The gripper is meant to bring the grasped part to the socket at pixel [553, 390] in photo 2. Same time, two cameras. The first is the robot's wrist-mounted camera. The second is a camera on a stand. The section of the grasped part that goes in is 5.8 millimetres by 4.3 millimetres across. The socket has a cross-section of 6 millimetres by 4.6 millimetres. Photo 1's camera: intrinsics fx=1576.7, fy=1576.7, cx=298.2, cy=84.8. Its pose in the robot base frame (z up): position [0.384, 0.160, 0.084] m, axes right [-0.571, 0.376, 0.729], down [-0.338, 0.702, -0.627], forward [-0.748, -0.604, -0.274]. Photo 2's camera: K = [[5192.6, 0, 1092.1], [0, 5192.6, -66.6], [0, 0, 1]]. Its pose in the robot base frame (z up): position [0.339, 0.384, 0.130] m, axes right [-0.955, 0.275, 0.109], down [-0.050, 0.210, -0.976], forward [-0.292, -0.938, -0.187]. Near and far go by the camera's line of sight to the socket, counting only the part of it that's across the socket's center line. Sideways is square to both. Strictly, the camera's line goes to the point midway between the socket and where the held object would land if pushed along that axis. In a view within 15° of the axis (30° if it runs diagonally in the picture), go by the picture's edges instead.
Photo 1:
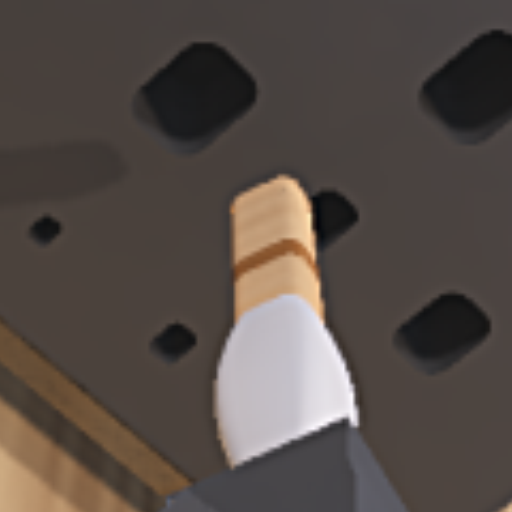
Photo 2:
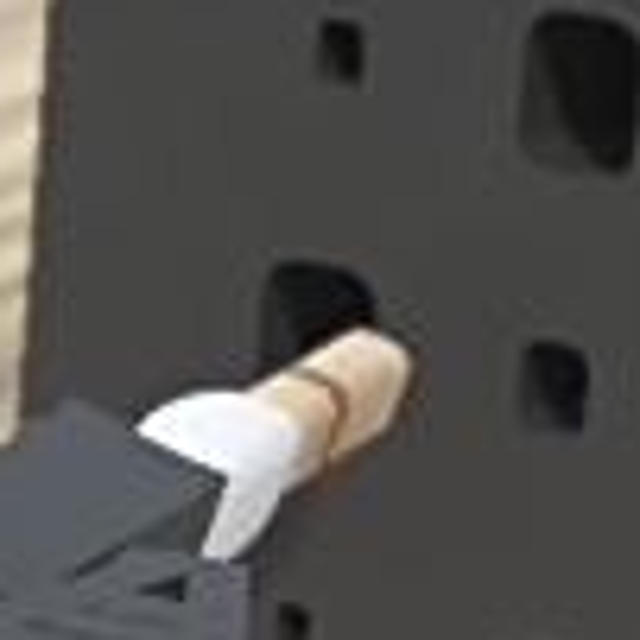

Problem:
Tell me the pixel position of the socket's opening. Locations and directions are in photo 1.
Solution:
(322, 220)

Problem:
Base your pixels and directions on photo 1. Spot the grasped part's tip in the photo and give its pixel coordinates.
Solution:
(270, 207)

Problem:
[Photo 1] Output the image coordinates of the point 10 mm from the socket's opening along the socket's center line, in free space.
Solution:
(323, 280)

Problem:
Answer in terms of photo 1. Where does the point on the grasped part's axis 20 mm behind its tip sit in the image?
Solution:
(281, 354)

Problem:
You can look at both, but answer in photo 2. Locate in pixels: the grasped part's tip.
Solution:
(367, 381)

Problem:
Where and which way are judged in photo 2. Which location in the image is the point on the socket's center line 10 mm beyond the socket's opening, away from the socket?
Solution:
(486, 429)

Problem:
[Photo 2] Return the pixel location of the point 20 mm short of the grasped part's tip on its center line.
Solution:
(233, 462)

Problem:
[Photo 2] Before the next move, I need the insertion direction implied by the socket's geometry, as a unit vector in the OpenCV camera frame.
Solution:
[0.29, -0.15, 0.94]

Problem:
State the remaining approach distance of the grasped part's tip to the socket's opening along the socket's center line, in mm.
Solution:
9.9 mm

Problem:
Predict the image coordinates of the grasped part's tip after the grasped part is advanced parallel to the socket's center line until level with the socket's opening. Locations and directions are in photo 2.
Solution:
(436, 344)

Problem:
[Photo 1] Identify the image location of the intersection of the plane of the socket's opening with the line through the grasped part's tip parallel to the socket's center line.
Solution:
(272, 151)

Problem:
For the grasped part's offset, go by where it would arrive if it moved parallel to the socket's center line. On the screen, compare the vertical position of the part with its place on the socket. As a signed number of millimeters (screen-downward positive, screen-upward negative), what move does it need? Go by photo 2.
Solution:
+5.9 mm

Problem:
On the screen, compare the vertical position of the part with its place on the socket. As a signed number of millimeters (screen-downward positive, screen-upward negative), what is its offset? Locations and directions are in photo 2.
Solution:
-5.9 mm

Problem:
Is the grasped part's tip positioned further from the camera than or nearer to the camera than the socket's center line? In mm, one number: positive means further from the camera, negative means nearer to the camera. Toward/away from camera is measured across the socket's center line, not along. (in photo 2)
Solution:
5.3

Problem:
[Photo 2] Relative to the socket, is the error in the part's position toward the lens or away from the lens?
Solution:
Away from the lens

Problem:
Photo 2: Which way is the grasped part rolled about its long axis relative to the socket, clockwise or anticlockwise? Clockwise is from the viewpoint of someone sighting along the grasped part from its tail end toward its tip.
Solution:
Clockwise

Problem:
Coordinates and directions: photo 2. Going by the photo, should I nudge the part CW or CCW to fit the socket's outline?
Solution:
Nudge it 16° CCW.

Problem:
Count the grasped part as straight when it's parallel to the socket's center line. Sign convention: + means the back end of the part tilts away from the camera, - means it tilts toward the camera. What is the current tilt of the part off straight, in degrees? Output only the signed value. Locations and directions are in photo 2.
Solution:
-3

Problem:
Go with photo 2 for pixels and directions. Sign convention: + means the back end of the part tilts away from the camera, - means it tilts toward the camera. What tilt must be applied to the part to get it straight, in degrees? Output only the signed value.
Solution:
+3
